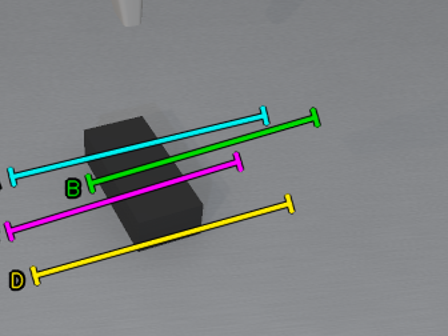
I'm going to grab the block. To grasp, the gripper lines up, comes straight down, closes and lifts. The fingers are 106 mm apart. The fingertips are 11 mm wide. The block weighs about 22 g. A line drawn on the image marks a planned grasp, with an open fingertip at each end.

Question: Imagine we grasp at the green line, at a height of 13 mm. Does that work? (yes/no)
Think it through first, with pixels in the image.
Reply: Open fingertips: (90, 183) and (315, 117)
Way in: clear.
The fingers overlap it by 3 mm from their tips.
Width at the pads: 26 mm
Once gripped, the pads press on it head-on.
Weight: about 22 g
Center of mass: (140, 180), 1 mm horizontally from the middle of where it's gripped
The pads can hold that.
Answer: yes
